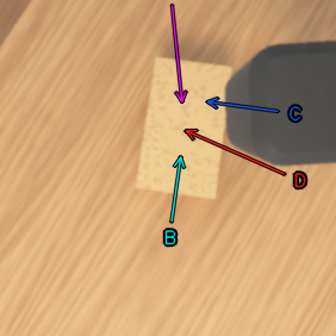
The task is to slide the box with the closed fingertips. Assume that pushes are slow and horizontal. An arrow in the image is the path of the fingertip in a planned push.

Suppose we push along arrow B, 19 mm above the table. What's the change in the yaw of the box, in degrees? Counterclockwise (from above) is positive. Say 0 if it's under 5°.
0
